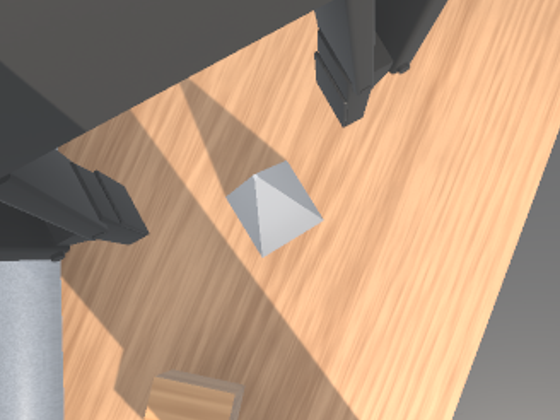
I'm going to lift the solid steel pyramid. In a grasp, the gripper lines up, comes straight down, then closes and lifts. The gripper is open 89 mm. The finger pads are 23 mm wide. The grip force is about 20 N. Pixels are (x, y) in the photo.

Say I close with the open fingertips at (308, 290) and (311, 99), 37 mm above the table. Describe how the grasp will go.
It slips out as the fingers close.
